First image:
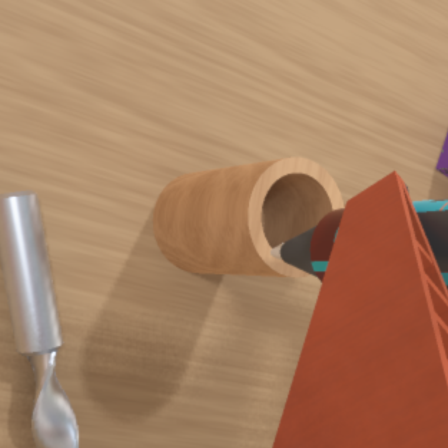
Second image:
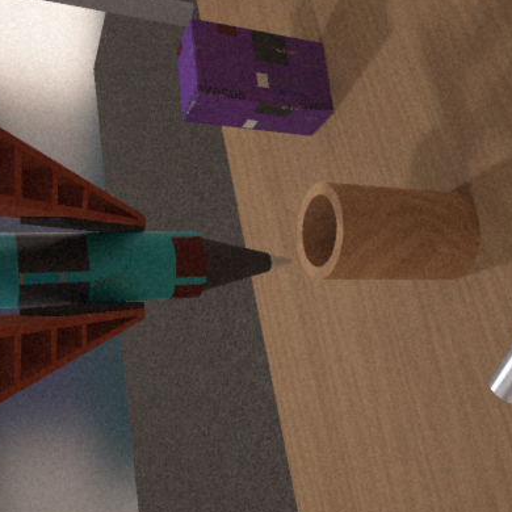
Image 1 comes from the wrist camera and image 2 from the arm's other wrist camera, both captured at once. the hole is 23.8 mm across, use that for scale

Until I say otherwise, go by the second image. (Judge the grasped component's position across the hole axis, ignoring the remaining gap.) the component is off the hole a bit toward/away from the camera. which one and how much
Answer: toward, 22.2 mm

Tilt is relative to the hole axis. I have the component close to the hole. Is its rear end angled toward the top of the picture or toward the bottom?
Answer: Bottom

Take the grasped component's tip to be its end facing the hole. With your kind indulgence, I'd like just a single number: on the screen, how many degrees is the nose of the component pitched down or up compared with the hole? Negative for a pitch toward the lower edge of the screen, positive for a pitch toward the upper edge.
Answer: +2°

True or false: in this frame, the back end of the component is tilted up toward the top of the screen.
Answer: False

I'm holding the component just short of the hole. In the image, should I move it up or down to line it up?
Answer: up

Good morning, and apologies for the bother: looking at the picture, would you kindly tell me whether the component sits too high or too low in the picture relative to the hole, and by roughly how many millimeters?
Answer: Too low, by 9.6 mm

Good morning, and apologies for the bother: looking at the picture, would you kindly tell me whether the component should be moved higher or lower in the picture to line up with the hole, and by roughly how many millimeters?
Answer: Higher, by 9.6 mm
